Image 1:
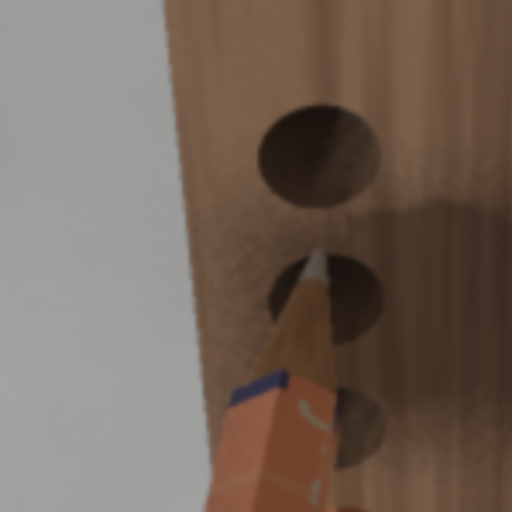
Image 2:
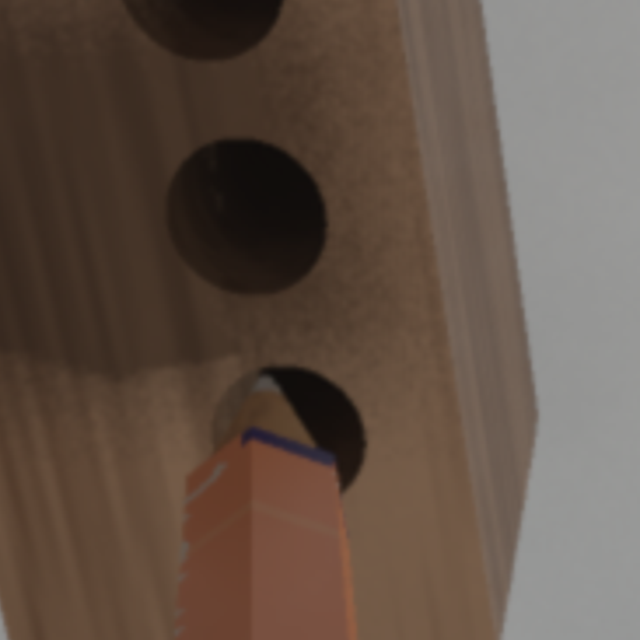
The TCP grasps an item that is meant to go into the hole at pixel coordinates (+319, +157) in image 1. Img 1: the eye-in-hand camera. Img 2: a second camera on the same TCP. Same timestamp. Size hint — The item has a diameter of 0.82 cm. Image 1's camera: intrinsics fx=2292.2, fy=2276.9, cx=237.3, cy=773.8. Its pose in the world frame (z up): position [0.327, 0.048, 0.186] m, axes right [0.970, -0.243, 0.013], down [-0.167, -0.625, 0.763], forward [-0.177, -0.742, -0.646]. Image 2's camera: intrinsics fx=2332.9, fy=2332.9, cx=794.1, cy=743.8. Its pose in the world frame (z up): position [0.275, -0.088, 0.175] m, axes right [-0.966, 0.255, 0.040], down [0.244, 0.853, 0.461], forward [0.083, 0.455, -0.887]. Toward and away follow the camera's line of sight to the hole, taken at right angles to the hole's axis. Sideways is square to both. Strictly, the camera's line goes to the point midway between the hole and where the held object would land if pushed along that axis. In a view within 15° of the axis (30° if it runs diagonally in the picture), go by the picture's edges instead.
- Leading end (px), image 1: (319, 253)
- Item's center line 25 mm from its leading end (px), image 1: (272, 479)
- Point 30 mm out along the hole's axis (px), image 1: (335, 429)
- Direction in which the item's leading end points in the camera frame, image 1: [0.15, -0.75, 0.64]
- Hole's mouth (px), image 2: (289, 438)
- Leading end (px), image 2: (265, 383)
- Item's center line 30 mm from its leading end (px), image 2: (269, 598)
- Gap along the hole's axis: 5 mm
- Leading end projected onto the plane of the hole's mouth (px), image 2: (279, 356)
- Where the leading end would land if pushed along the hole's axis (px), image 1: (317, 214)
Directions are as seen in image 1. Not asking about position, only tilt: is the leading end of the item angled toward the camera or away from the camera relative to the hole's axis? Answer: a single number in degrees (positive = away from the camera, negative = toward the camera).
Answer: 1
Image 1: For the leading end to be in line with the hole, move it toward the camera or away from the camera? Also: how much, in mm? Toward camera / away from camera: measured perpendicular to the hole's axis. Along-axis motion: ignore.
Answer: Toward, 5 mm
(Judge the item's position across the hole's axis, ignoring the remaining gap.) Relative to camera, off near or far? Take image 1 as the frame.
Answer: Far
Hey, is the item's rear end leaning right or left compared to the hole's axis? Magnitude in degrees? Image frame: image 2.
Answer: Right, 8°
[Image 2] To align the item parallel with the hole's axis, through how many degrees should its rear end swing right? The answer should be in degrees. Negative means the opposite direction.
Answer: -8
